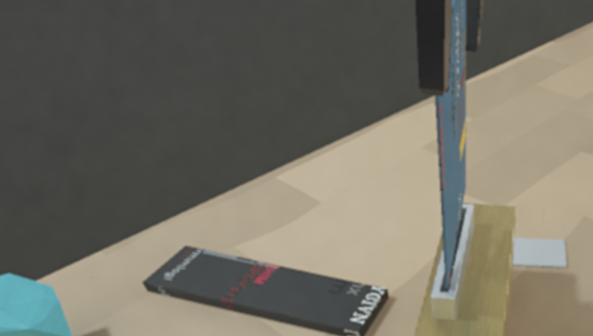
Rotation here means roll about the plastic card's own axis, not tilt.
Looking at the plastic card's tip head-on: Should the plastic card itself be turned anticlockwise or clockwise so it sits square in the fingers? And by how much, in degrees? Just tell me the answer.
anticlockwise, 1.0°
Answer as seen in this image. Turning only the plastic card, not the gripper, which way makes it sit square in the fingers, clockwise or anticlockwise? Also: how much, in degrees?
clockwise, 1.0°
